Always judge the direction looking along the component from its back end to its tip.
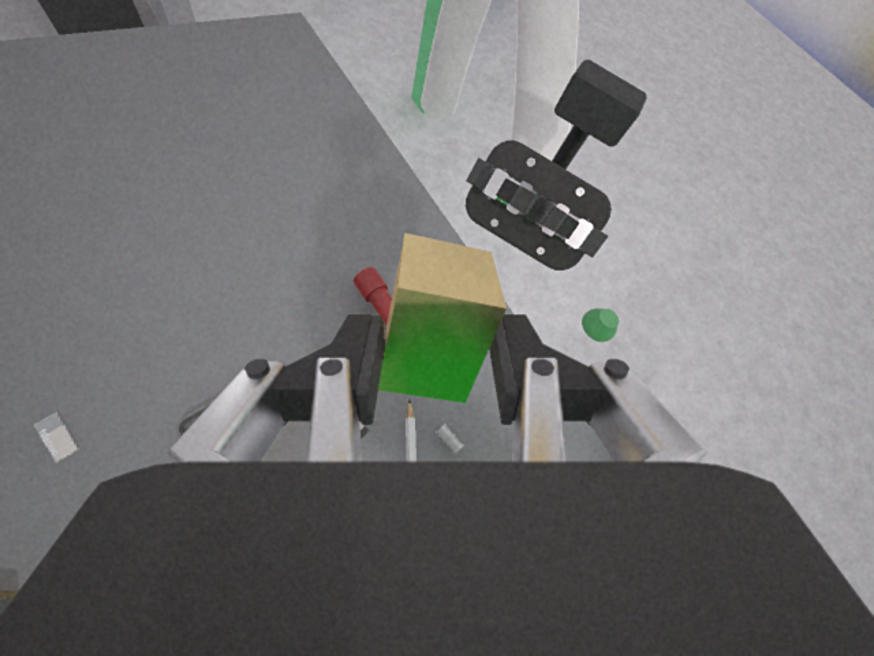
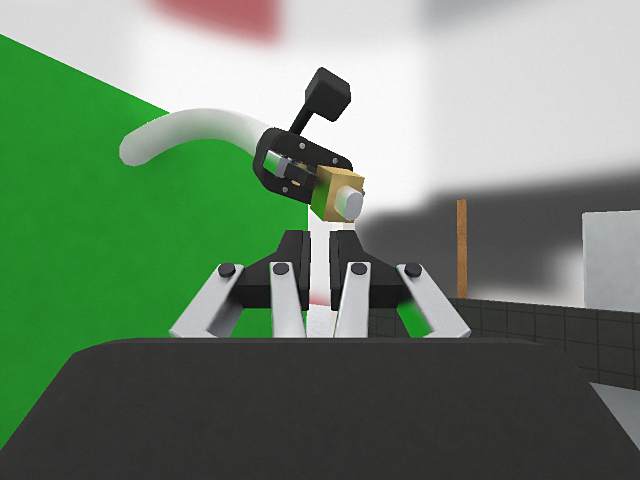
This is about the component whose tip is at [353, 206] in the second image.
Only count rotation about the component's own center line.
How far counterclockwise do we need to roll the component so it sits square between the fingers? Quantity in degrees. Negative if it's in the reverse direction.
13
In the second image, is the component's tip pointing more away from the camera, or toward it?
Toward
